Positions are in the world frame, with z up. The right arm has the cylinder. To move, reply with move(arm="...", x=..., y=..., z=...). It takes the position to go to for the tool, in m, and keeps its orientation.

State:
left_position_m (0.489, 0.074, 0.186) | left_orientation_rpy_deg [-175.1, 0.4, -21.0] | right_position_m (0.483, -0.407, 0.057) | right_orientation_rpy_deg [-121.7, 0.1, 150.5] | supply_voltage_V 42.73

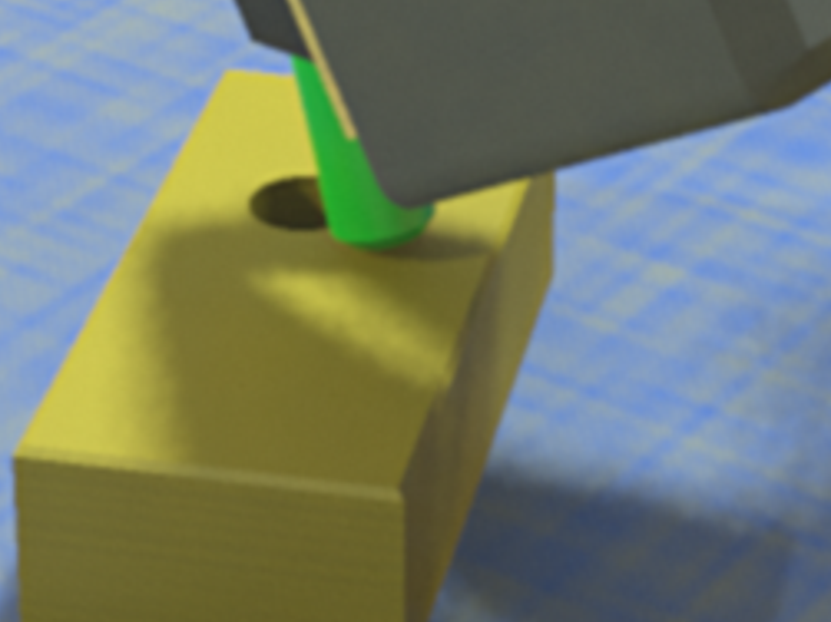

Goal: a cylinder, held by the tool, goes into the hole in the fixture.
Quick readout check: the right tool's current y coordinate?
-0.407
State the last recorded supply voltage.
42.73 V
